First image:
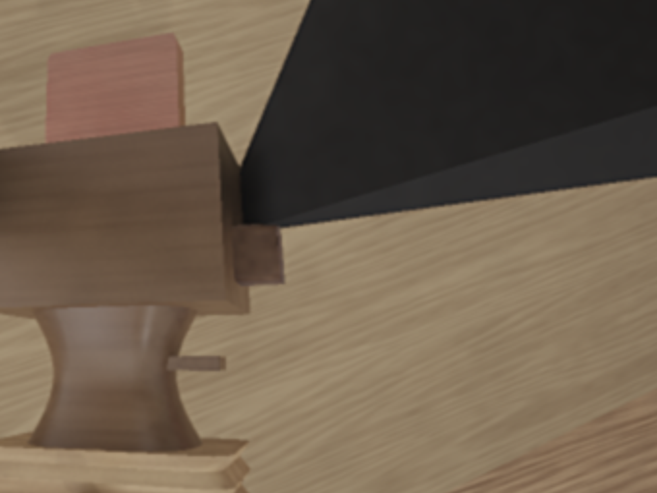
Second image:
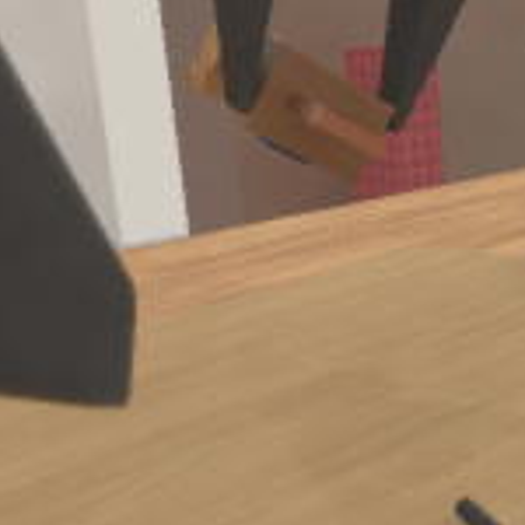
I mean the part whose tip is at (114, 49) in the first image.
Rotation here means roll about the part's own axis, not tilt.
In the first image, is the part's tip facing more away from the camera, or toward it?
Away
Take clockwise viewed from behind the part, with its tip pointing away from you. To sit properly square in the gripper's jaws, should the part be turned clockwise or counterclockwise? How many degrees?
19.3° clockwise
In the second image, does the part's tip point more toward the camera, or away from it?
Toward
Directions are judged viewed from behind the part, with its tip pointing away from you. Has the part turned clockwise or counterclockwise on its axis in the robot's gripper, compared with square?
Counterclockwise
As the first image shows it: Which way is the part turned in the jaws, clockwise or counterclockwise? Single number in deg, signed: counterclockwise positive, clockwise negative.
+19.3
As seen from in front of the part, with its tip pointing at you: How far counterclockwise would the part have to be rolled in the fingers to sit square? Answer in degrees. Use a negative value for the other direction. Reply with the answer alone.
+19.3
